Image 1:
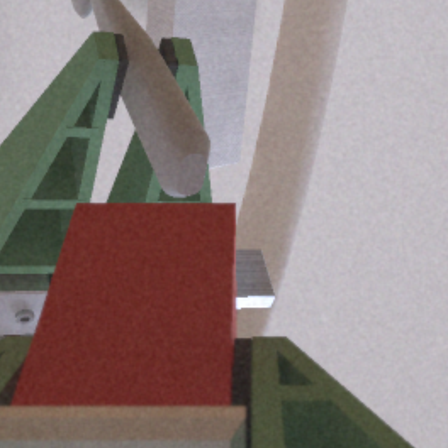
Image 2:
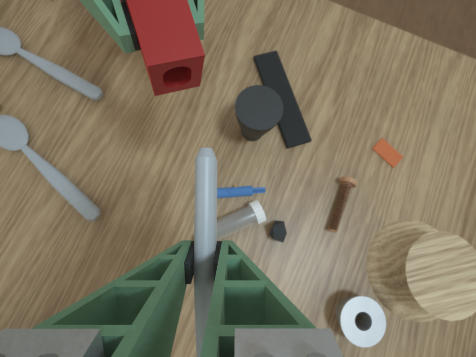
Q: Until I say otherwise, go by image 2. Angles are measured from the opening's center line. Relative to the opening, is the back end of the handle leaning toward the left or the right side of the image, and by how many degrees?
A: Toward the left side, 18 degrees
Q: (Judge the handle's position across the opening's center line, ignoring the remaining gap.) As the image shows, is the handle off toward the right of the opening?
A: Yes
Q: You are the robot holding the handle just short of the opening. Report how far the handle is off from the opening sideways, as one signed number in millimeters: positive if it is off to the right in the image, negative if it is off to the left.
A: +2.4 mm
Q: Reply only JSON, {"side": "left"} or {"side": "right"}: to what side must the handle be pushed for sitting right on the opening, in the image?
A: {"side": "left"}
